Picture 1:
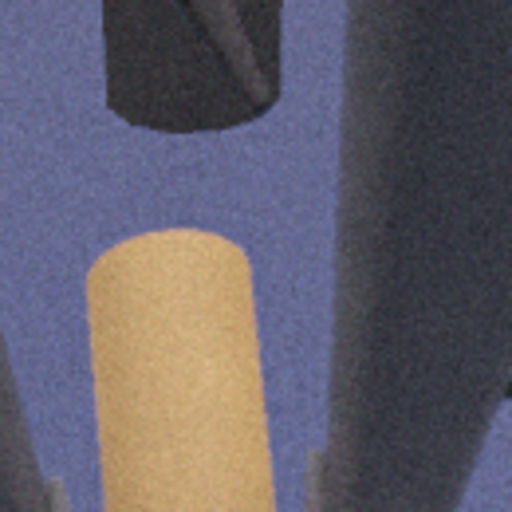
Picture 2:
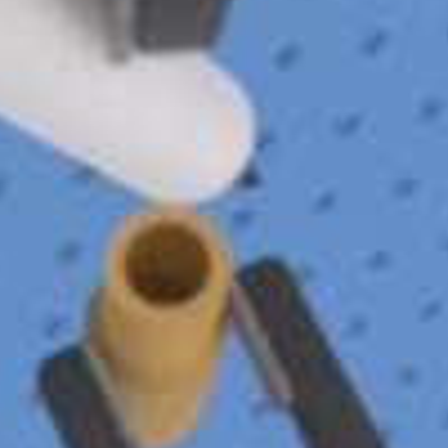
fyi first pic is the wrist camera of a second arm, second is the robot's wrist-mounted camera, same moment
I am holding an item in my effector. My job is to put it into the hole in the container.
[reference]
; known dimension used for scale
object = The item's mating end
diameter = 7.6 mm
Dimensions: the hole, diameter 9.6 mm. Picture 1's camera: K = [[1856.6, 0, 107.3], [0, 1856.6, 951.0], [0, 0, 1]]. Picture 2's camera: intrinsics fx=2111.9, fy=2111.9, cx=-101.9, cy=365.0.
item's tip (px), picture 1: (263, 108)
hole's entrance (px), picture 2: (167, 264)
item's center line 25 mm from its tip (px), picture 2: (190, 137)
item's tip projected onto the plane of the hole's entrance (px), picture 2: (242, 219)

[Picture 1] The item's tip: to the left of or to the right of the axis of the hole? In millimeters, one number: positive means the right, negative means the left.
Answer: 9.4

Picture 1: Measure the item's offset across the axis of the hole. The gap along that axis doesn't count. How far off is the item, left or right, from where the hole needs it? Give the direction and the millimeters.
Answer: 9.4 mm right
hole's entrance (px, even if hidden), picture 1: (167, 279)
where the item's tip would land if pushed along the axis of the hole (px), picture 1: (281, 272)
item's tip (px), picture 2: (254, 181)
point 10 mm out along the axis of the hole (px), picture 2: (171, 242)

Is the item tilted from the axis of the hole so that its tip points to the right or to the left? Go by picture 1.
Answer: right

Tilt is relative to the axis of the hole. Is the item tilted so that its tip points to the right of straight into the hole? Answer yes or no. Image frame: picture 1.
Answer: yes
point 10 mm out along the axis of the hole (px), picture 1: (157, 173)
